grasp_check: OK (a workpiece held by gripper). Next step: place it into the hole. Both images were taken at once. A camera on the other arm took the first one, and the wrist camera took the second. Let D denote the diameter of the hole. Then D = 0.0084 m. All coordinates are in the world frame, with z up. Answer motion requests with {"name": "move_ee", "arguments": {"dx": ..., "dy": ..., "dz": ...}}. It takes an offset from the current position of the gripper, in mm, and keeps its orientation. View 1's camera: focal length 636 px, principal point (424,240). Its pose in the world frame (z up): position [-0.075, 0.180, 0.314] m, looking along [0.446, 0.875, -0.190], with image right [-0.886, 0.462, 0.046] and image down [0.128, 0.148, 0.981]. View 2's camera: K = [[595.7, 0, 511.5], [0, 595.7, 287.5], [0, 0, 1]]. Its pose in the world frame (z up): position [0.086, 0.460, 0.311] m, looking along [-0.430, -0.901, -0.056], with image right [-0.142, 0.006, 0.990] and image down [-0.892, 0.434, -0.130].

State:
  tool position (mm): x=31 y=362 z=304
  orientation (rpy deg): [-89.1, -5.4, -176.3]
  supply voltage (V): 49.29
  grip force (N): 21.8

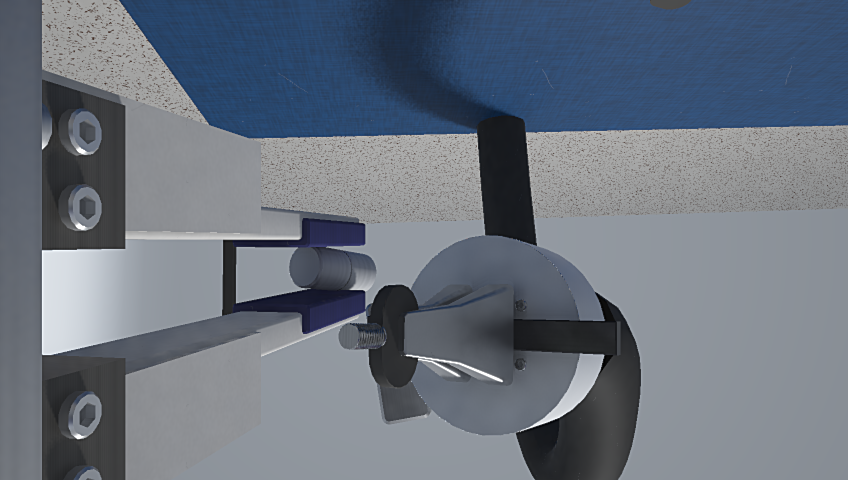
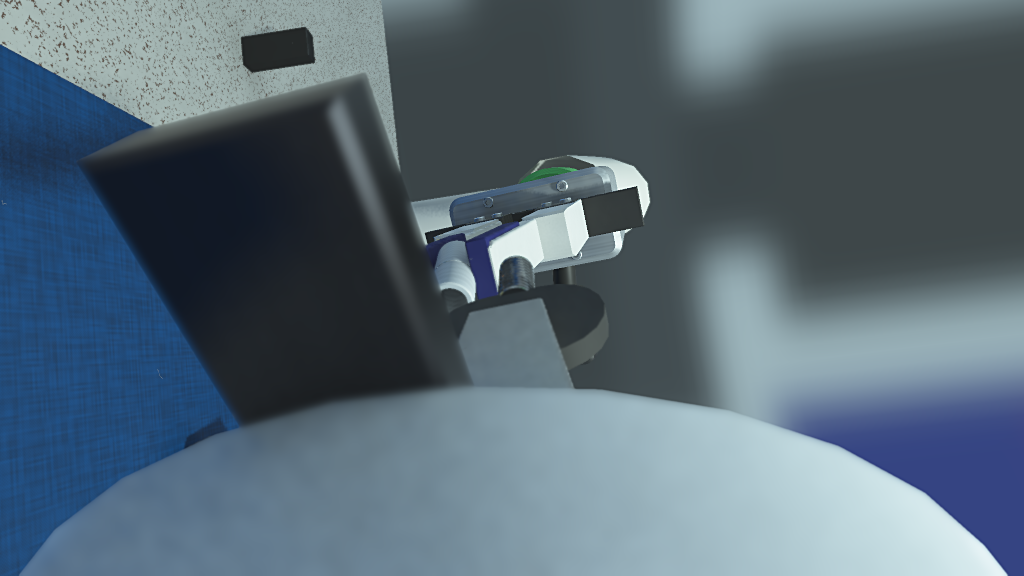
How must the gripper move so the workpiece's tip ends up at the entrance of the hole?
{"name": "move_ee", "arguments": {"dx": -9, "dy": -6, "dz": -17}}
